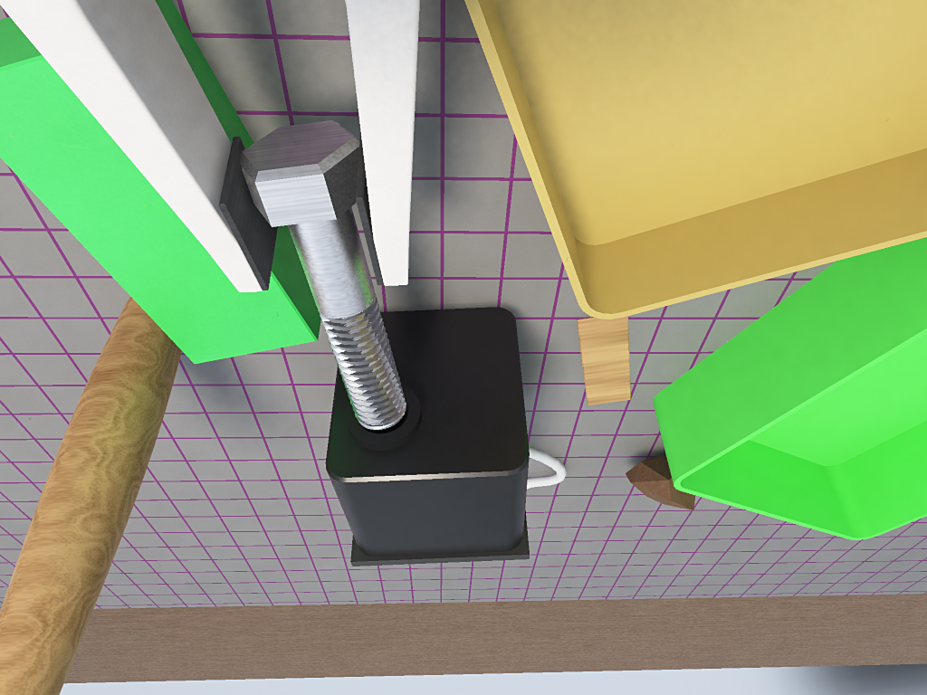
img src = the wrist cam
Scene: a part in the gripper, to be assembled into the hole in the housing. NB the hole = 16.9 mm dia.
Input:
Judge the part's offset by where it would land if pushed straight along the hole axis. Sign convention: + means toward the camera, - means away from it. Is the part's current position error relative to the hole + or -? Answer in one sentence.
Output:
The error is +.

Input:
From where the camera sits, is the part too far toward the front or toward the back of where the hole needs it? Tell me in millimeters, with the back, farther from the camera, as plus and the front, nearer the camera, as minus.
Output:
-6.4 mm

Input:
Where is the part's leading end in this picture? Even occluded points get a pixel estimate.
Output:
(381, 411)

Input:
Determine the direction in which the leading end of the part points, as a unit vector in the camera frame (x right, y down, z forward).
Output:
[0.12, 0.73, 0.67]

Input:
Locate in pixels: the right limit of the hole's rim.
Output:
(408, 405)

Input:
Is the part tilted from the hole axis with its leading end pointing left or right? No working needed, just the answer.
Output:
Right

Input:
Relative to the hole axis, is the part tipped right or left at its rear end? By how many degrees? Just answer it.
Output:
3° left

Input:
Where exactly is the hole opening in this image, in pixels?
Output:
(382, 411)

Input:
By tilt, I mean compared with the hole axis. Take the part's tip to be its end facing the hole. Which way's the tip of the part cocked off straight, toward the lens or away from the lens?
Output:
Toward

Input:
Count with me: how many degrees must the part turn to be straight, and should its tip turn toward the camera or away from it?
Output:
9 degrees, away from the camera.

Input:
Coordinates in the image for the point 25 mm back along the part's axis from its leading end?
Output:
(362, 351)

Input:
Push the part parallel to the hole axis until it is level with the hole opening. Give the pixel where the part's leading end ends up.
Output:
(385, 427)
